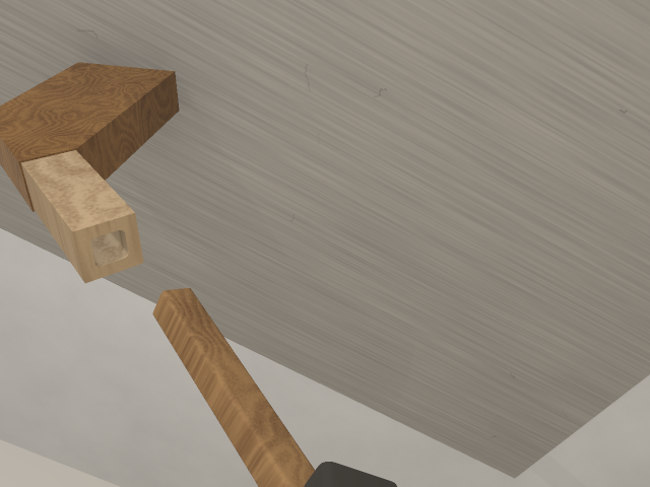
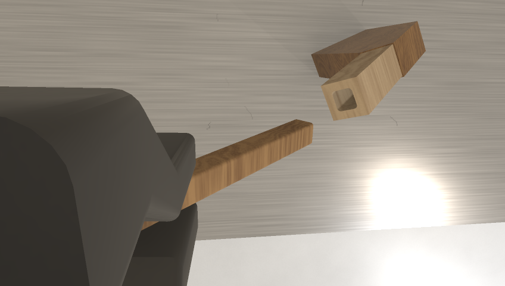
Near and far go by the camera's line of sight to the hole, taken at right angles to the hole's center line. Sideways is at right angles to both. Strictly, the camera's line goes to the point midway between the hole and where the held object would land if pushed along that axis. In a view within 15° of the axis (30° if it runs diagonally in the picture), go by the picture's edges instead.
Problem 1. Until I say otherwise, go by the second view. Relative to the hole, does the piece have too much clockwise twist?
Yes.
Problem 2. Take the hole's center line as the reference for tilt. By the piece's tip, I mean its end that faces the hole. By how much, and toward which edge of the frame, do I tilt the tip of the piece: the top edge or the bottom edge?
10° toward the top edge
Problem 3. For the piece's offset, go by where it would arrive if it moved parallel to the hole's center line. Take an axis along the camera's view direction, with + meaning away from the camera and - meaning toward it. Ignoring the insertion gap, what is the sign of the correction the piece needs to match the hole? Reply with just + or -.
-
